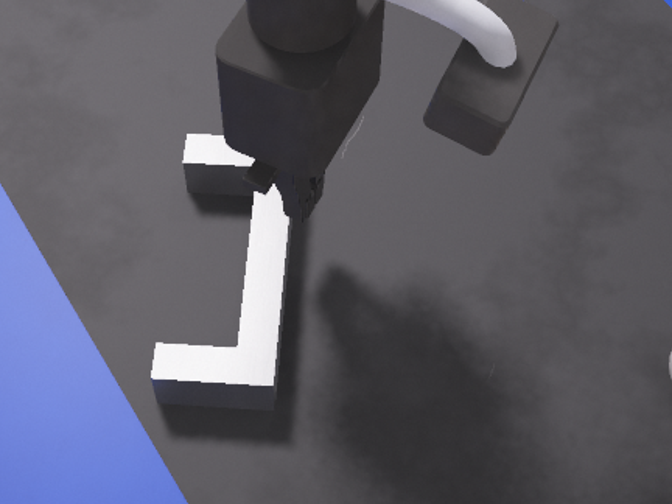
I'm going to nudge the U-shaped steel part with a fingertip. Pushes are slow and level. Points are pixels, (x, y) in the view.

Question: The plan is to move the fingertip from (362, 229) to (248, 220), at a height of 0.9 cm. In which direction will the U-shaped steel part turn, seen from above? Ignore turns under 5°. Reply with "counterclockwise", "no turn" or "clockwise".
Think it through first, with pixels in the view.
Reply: In the view, it goes mostly left.
The center of mass is at (247, 267). Projected to the push's height, it's at (247, 272).
The push's line passes above the center of mass.
Pushing left, above the center of mass, turns it counterclockwise.
Answer: counterclockwise
